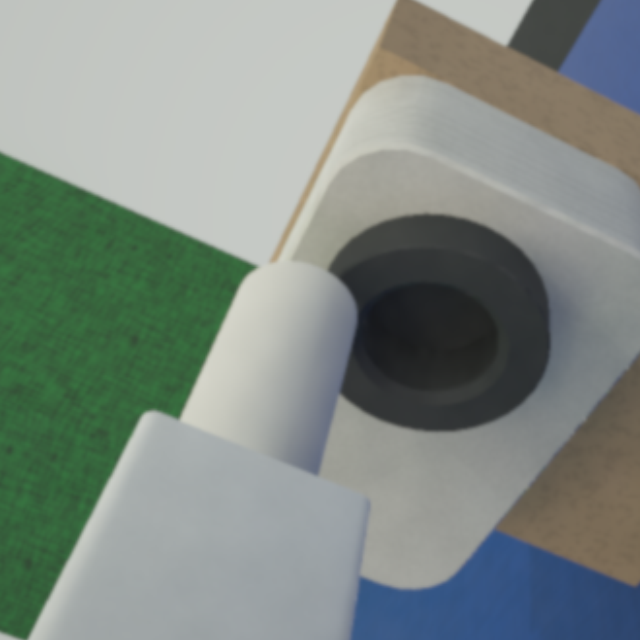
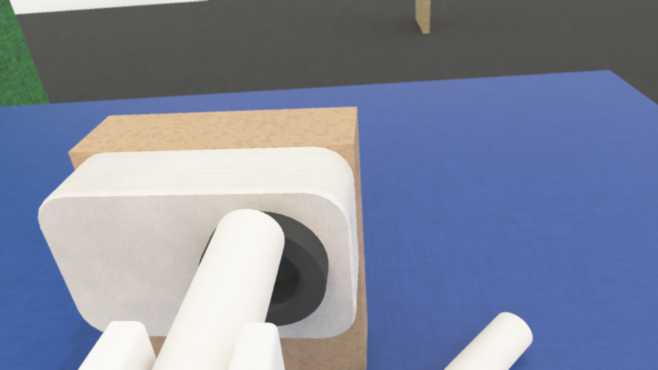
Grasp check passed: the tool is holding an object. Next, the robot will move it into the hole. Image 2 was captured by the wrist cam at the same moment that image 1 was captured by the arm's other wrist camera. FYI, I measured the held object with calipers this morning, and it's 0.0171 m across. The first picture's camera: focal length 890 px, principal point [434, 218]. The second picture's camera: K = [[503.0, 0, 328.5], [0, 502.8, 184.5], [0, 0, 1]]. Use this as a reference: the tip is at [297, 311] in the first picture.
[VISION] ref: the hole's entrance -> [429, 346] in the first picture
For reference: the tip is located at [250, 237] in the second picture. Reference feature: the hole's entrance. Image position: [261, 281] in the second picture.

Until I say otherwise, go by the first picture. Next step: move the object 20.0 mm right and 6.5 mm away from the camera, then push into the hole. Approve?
Yes. It's already straight, so go ahead.
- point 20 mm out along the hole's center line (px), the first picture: [416, 443]
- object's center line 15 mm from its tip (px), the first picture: [271, 384]
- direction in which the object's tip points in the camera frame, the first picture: [0.08, -0.52, 0.85]
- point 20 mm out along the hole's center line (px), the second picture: [245, 337]
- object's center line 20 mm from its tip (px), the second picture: [230, 294]
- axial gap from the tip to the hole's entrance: 6.9 mm
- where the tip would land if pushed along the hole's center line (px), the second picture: [256, 221]
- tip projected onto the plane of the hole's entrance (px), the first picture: [307, 282]
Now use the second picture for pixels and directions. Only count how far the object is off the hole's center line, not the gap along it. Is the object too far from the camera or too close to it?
Too close to the camera, by 20.0 mm.
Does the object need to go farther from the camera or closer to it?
Farther from the camera, by 20.0 mm.
